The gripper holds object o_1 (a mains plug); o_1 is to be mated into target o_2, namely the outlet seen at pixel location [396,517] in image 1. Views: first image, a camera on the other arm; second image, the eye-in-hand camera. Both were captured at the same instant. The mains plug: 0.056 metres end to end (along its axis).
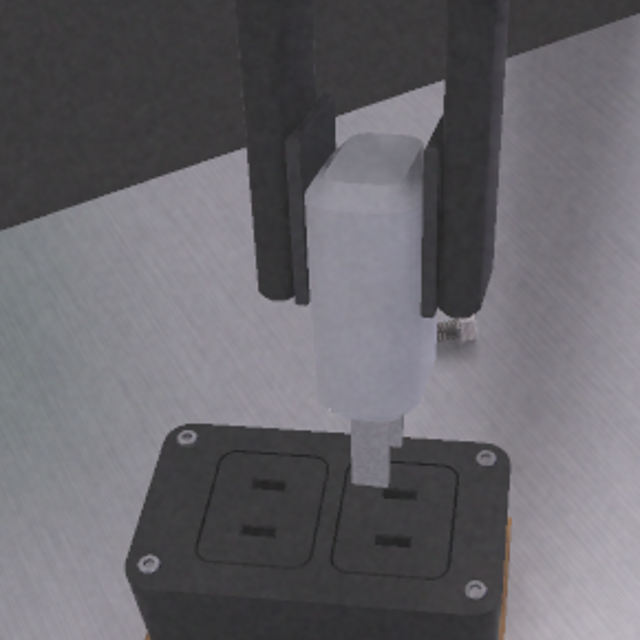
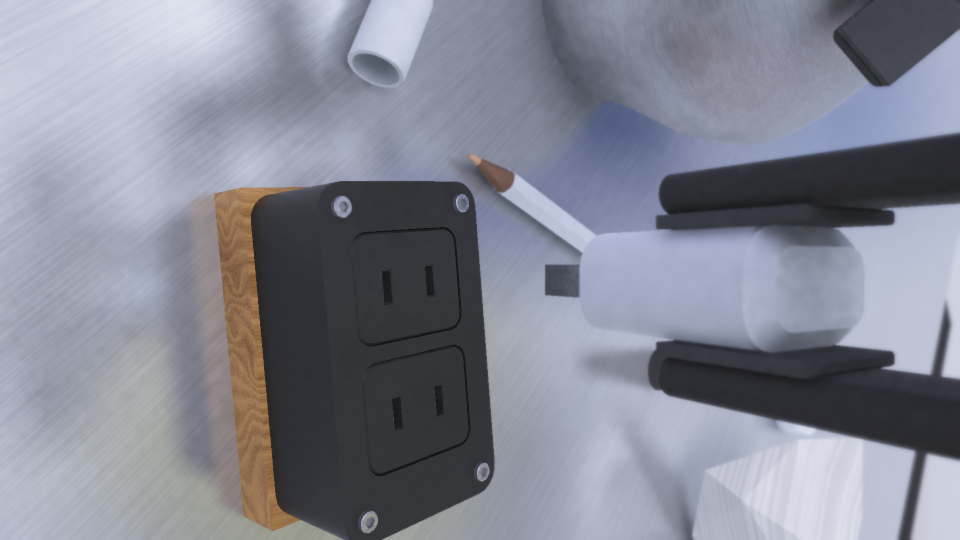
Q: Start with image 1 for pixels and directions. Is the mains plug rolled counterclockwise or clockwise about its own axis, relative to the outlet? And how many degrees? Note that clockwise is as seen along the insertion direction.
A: Clockwise, 5°

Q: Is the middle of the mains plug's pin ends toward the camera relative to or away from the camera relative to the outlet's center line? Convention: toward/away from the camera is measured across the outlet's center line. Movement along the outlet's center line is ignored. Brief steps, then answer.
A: Image 1: tip at (378,464), outlet at (396,517)
Image 2: tip at (571,279), outlet at (410,283)
Let g be the gap along the axis, d the offset away from image 1's camera, and s the offset to the right in image 1
s ≈ -3.0 mm
In image 1 it looks 9.6 mm out along the axis: 0.61 g + 0.79 d + 0.01 s = 9.6
In image 2 it looks 33.6 mm out along the axis: 0.64 g - 0.74 d - 0.2 s = 33.6
Solving: g = 34.7 mm, d = -14.6 mm
Answer: Toward

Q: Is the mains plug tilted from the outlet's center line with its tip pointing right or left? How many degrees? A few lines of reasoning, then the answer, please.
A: Tip at (378,464)
50 mm back along its center line: (375,193)
If it were straight, that would be at (365,237)
The difference has a component of 11.6 px right
At about 6.78 px/mm, that's 11.6 / 6.78 = 1.7 mm
Its rear end leans asin(1.7 / 50) = 2° that way, so its tip points left
Answer: Left, 2°

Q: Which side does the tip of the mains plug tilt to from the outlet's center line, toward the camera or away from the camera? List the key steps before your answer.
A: Tip at (378,464)
50 mm back along its center line: (375,193)
If it were straight, that would be at (365,237)
The difference has a component of 51.7 px away from the camera
At about 4.23 px/mm, that's 51.7 / 4.23 = 12.2 mm
Its rear end leans asin(12.2 / 50) = 14° that way, so its tip points toward the camera
Answer: Toward
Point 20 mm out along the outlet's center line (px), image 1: (393,455)
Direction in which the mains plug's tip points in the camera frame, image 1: [0.00, 0.78, 0.63]
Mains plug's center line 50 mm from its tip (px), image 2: (787,287)
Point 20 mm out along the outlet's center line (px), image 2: (471,283)
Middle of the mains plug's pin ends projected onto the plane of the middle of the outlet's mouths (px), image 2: (457,280)
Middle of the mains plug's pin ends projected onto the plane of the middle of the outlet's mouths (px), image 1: (384,574)

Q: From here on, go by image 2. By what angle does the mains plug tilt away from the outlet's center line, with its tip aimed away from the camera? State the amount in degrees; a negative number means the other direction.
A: +14

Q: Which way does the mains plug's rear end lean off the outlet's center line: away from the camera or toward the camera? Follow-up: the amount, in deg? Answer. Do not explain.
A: Toward, 14°
